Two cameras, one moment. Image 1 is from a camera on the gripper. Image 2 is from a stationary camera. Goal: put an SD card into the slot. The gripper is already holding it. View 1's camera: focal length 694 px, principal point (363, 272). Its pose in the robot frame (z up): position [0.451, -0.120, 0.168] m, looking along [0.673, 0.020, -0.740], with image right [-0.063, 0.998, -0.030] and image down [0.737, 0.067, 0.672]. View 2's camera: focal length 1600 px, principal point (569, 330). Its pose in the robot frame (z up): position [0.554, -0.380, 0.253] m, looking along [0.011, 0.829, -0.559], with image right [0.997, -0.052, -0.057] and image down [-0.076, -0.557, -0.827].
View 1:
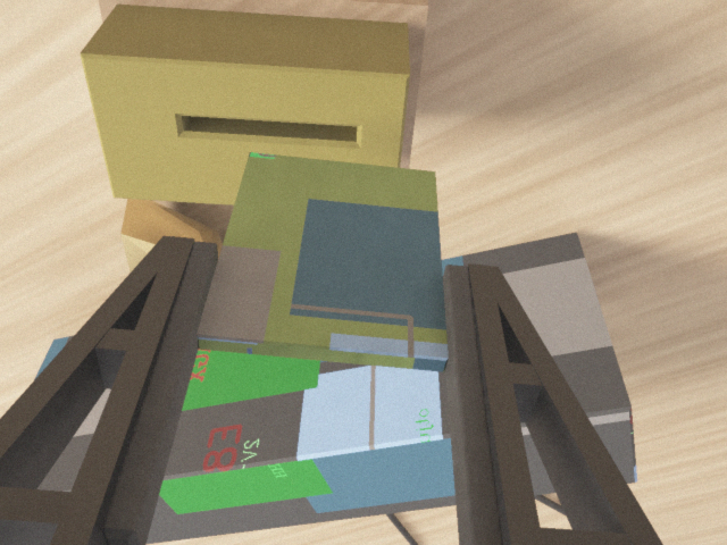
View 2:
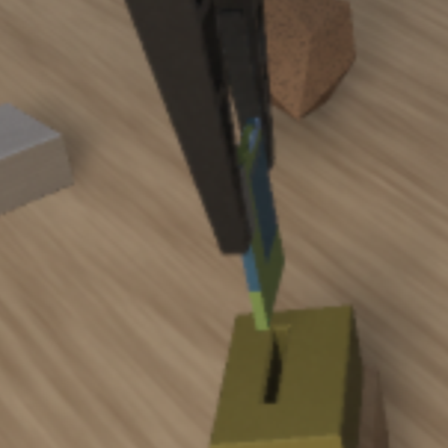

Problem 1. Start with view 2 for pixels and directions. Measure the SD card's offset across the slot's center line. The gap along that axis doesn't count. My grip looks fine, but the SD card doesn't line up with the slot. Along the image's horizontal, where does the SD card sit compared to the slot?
To the right of it.
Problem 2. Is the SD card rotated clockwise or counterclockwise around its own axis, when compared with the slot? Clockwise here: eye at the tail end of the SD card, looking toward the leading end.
Clockwise
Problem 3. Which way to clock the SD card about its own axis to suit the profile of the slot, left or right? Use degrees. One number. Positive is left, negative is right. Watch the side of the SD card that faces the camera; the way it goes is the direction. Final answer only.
-3
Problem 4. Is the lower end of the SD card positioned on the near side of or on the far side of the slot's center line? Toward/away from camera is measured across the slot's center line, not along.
Far side
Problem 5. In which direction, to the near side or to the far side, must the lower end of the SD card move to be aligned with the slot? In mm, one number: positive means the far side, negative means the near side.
-10.5
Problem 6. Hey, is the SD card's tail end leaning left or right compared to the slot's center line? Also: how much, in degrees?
0 degrees
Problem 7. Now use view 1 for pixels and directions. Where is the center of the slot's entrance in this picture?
(269, 131)
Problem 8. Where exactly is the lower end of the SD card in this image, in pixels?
(342, 167)
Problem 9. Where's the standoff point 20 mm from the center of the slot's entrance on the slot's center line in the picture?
(246, 220)
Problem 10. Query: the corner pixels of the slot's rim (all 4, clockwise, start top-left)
(180, 118), (357, 129), (356, 144), (182, 133)
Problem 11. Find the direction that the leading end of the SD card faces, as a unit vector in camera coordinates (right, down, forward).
[0.04, -0.67, 0.74]
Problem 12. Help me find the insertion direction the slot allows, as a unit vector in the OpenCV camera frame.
[0.03, -0.67, 0.74]
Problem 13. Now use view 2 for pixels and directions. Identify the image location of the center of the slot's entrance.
(275, 363)
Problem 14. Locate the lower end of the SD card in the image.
(271, 295)
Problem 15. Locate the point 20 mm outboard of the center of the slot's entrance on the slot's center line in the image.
(257, 273)
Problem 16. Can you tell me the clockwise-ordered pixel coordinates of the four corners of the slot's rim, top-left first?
(274, 327), (287, 326), (275, 400), (262, 402)
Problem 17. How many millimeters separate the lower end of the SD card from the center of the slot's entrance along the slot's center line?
8.3 mm
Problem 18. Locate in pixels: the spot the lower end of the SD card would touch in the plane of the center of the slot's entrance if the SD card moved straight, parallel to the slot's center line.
(278, 331)
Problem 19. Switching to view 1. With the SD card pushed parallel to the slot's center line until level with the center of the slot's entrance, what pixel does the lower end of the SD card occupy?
(345, 134)
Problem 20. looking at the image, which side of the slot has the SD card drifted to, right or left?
right
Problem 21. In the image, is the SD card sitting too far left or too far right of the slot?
Right
